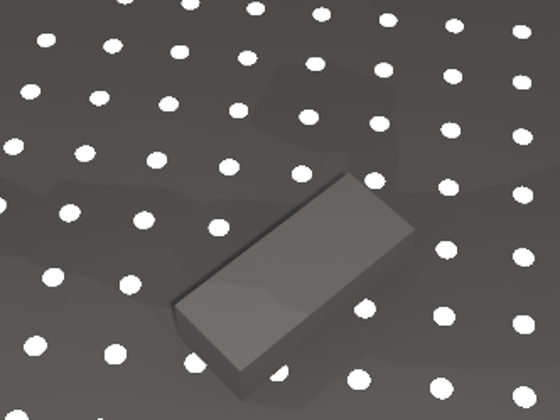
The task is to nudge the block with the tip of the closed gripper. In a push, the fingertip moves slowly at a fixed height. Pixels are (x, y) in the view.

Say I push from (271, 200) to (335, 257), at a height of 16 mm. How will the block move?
It slides, and turns clockwise by about 30° (seen from above).
